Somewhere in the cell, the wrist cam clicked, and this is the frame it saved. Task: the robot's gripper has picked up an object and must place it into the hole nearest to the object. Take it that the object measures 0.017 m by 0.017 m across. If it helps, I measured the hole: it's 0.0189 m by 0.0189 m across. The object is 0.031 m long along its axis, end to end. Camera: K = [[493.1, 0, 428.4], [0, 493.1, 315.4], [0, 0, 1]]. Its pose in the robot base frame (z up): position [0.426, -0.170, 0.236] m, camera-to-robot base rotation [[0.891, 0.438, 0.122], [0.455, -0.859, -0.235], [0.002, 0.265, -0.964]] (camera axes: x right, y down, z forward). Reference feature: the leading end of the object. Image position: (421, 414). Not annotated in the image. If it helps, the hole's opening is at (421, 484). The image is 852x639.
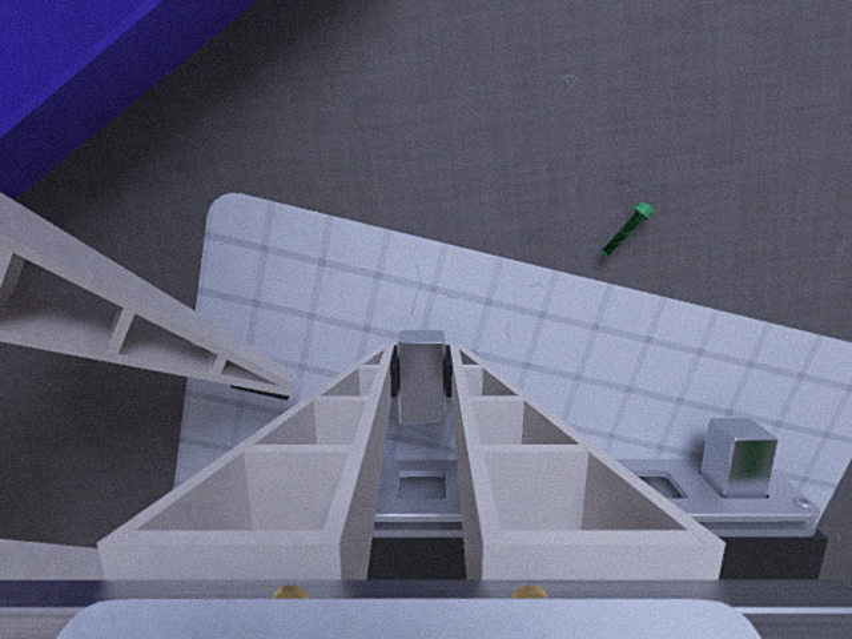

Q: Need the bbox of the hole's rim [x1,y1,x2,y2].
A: [396, 470, 446, 499]

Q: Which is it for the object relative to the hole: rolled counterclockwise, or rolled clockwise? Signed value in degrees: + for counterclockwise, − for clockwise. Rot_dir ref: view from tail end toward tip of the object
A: 0

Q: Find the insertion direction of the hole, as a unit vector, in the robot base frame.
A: [0.45, -0.89, 0.00]

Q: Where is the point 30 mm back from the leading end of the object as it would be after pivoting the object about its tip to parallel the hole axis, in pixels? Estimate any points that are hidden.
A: (421, 339)

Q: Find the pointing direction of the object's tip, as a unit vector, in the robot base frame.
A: [0.45, -0.89, 0.04]

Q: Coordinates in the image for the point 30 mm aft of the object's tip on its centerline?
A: (421, 338)

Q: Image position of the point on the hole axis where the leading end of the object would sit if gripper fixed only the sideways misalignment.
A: (421, 414)

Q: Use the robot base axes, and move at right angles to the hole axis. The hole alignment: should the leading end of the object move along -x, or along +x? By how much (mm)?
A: -x, 0.2 mm

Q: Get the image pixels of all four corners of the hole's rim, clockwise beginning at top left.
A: (399, 470), (444, 470), (446, 499), (396, 499)

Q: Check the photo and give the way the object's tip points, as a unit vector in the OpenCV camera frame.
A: [0.00, 0.97, 0.23]

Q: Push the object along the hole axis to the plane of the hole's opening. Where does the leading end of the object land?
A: (422, 484)
